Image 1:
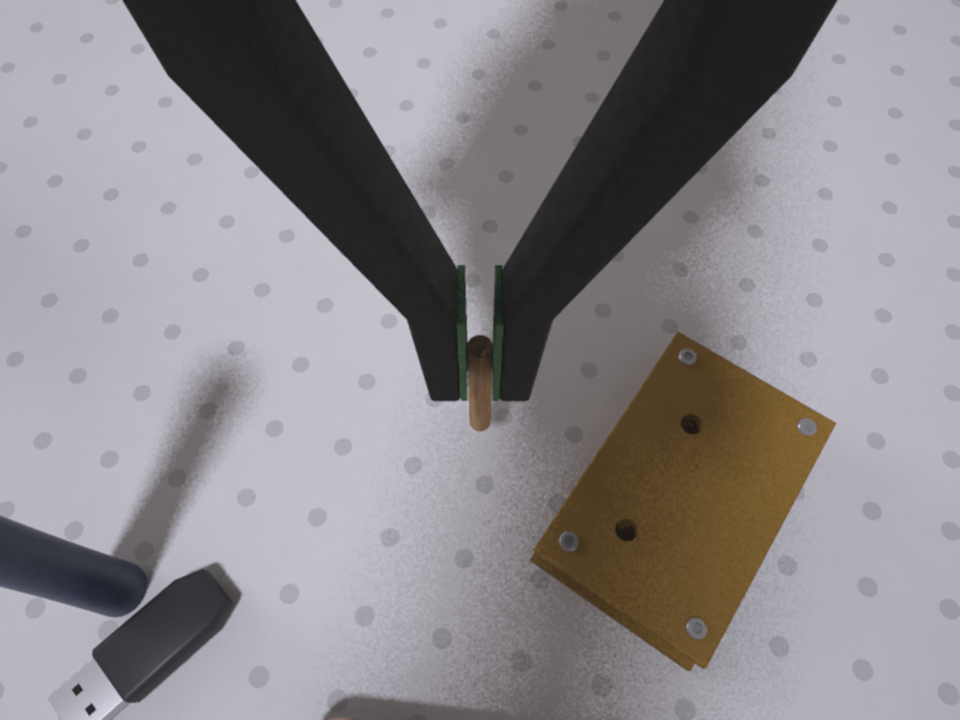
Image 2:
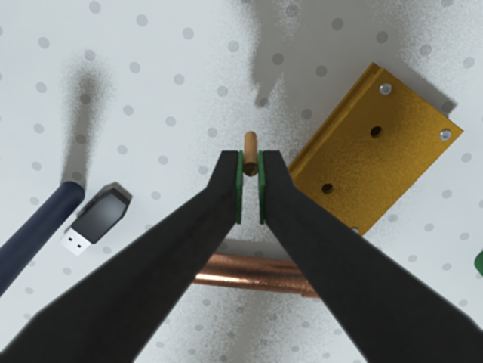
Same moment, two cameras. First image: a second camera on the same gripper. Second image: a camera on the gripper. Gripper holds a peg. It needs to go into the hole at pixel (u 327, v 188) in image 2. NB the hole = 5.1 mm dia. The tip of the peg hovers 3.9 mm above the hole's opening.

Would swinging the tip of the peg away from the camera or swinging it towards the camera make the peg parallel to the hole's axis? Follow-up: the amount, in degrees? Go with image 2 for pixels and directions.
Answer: 3° towards

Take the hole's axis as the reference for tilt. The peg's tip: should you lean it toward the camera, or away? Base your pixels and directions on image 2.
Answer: toward

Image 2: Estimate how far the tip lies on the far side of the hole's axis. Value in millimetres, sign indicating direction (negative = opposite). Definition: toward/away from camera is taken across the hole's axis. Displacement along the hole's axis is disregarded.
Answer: -31.3

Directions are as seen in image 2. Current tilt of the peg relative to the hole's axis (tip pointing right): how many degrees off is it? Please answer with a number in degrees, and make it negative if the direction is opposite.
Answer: -1

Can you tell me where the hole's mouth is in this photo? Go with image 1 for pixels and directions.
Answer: (626, 529)

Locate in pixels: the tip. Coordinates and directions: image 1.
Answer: (480, 421)

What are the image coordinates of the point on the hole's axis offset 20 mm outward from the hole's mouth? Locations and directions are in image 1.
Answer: (644, 508)

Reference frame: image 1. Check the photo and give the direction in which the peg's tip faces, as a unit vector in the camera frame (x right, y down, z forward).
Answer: [0.00, 0.46, 0.89]

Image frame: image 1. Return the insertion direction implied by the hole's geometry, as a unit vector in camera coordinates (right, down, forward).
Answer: [0.00, 0.42, 0.91]

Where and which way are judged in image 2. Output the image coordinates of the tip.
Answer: (250, 137)

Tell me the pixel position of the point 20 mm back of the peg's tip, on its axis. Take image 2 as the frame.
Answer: (250, 152)

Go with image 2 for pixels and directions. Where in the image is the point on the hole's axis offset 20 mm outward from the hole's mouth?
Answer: (336, 211)

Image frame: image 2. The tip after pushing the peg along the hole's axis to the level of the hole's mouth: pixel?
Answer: (250, 133)

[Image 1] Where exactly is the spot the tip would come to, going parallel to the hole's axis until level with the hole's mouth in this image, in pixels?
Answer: (480, 427)

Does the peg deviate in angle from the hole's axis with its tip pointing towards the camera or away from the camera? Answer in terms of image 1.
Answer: towards

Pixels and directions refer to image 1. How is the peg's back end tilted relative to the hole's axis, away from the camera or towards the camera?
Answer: away

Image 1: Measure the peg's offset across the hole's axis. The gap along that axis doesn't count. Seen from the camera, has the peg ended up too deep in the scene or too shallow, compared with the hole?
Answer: Too deep

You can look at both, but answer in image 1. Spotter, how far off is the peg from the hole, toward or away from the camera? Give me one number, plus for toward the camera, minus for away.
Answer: -12.3 mm
